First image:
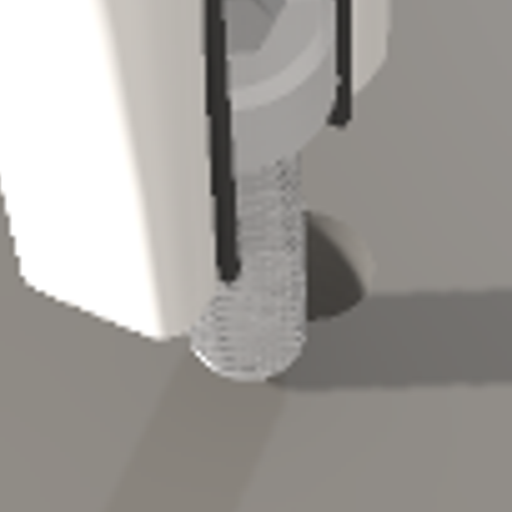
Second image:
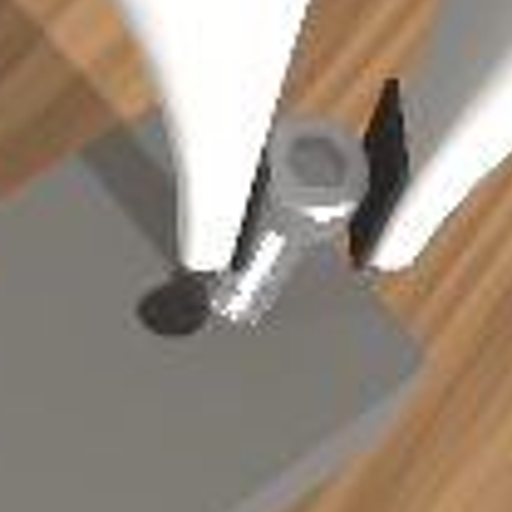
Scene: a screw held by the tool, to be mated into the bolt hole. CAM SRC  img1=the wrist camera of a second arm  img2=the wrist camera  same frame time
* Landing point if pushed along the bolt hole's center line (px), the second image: (237, 303)
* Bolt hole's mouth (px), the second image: (172, 303)
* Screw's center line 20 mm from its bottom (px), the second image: (280, 224)
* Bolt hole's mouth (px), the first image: (304, 265)
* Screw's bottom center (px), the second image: (238, 296)
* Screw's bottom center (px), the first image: (248, 331)
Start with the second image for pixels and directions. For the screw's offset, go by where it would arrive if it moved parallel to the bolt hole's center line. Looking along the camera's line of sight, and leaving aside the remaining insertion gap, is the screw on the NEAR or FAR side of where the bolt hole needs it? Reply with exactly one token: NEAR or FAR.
FAR
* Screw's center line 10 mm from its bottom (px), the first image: (241, 251)
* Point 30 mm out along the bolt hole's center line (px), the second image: (187, 184)
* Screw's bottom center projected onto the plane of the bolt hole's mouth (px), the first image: (246, 348)
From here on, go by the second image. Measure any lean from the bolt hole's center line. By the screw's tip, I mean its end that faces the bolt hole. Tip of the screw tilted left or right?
Left
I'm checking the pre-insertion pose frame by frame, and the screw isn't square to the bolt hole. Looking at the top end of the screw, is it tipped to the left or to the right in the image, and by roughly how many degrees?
To the right, about 8°
